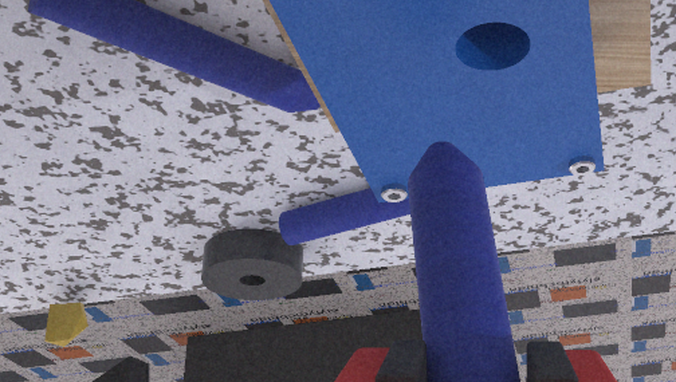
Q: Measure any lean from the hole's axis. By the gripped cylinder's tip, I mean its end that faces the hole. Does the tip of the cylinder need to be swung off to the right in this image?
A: Yes.
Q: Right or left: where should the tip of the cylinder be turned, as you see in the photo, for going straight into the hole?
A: right
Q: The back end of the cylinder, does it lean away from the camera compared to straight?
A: No
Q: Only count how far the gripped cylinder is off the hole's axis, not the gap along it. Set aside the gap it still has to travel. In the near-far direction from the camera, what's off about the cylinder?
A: It's too far from the camera.
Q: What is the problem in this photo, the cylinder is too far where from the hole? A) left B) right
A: A
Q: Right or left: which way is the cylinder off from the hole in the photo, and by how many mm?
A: Left, 12 mm
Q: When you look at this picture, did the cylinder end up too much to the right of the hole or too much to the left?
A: left
